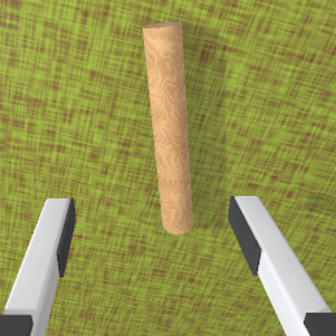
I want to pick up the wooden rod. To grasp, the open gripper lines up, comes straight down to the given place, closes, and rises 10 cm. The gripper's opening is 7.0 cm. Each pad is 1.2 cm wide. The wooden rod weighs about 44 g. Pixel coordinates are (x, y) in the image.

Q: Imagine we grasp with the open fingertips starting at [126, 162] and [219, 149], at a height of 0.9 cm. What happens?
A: It's held firmly, and lifts cleanly.
